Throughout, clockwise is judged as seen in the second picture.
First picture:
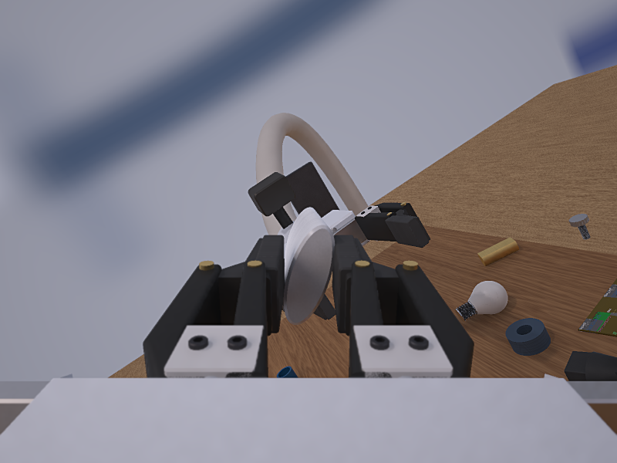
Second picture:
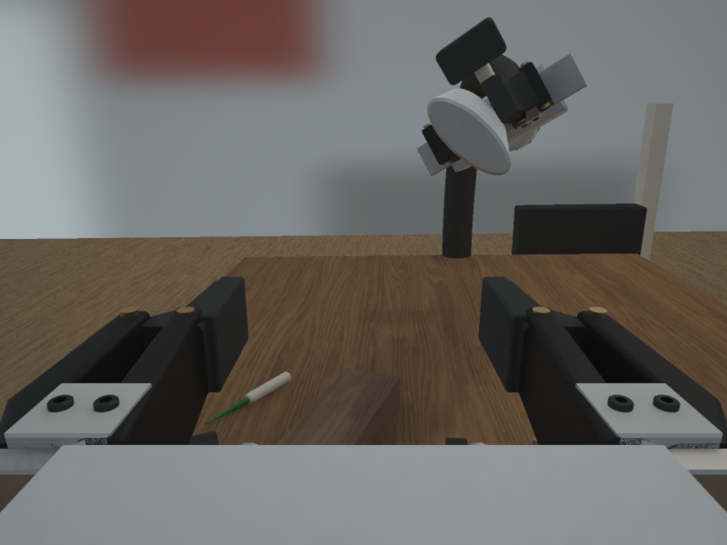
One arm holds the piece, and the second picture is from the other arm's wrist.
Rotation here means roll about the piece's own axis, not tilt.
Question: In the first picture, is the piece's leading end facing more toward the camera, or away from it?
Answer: away
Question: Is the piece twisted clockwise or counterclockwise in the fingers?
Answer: counterclockwise
